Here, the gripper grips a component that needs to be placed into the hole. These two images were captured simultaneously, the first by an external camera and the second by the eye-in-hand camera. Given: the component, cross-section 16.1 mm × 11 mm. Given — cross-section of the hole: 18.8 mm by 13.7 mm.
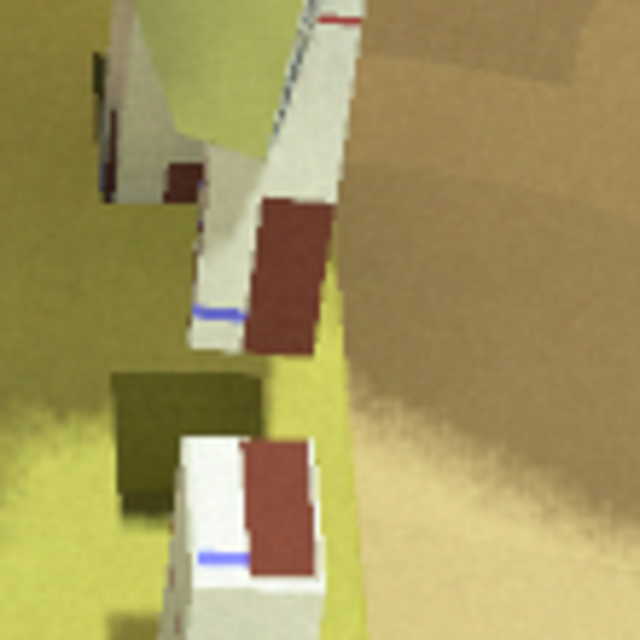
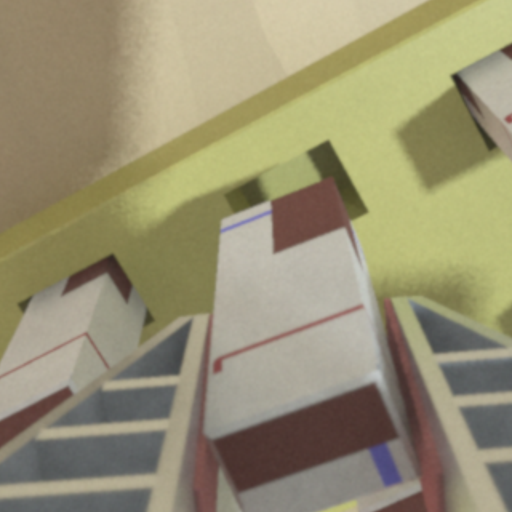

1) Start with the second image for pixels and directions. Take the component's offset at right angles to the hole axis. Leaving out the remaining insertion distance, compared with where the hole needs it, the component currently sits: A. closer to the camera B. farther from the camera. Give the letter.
A
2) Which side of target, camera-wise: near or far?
Near.
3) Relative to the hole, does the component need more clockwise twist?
No.
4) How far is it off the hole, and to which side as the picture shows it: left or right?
1 mm to the left
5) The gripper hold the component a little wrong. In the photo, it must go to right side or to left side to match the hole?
Right side
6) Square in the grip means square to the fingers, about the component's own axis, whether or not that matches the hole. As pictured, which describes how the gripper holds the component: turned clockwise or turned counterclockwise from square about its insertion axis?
It's held turned counterclockwise from square.
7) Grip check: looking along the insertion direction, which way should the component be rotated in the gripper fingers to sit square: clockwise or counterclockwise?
Clockwise
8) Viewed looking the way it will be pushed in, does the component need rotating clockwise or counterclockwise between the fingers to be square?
clockwise
